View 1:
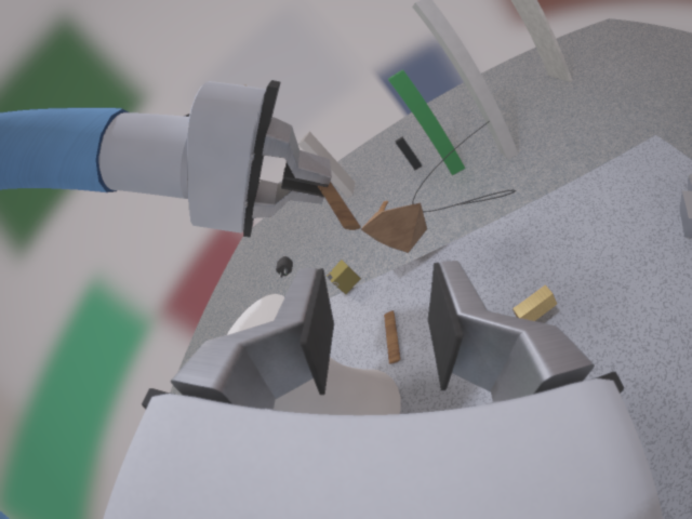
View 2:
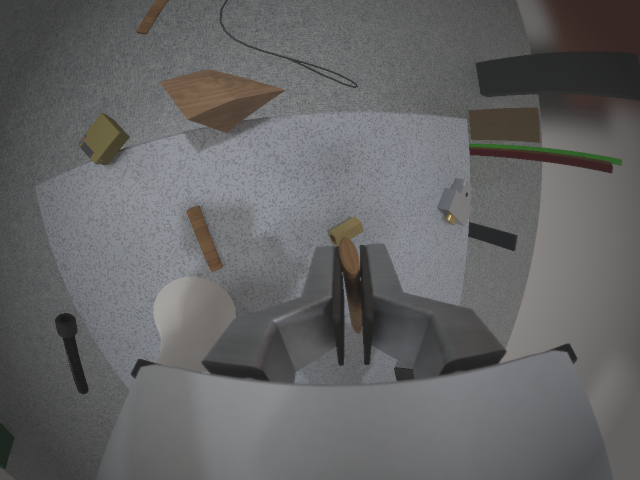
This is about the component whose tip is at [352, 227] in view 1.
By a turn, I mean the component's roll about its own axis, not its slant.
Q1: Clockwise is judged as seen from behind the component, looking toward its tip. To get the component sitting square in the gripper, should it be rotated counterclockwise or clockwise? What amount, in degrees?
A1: 11 degrees clockwise
